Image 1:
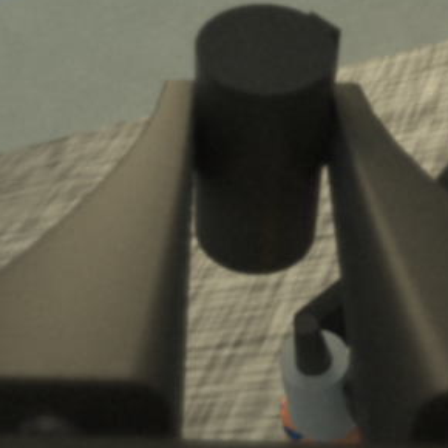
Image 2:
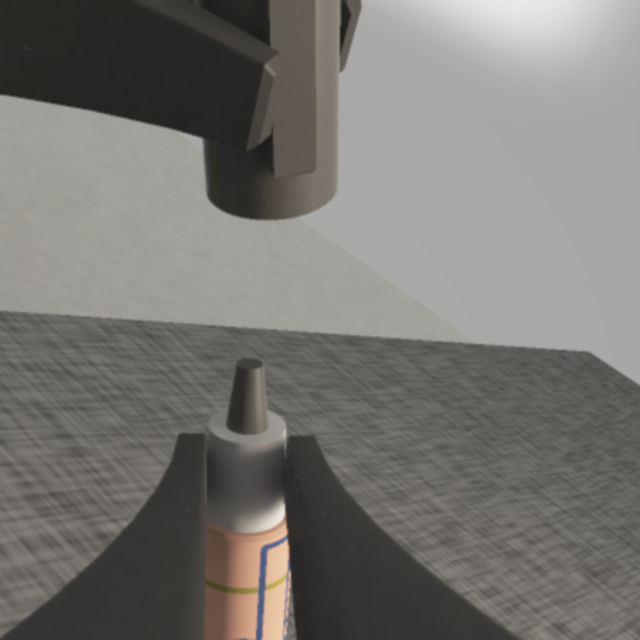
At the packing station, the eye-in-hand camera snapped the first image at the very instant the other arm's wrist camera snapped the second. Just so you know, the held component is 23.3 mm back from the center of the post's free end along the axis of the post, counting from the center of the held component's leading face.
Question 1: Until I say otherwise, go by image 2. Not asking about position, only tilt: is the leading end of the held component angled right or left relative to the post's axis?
Right
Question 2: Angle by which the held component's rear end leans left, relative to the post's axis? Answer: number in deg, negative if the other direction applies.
4
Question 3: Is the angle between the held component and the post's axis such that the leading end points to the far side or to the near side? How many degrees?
11 degrees to the far side
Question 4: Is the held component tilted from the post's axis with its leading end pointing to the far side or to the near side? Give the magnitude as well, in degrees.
11 degrees to the far side
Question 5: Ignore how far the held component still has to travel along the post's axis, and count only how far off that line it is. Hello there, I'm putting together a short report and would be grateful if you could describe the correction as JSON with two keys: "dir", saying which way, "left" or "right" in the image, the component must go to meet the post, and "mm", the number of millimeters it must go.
{"dir": "left", "mm": 1.8}
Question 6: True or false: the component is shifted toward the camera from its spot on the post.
False
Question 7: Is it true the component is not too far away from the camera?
No
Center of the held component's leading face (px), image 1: (254, 228)
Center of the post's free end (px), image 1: (305, 324)
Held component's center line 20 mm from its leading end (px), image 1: (260, 124)
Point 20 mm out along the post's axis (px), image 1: (285, 240)
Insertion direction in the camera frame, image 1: [0.20, 0.74, 0.64]
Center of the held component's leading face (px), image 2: (271, 189)
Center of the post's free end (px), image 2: (249, 363)
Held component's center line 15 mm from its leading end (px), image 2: (268, 75)
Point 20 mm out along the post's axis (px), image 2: (256, 222)
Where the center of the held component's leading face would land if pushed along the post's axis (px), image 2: (263, 354)
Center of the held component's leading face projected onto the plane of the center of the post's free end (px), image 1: (280, 325)
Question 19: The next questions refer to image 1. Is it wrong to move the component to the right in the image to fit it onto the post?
No
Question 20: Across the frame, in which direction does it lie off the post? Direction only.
left
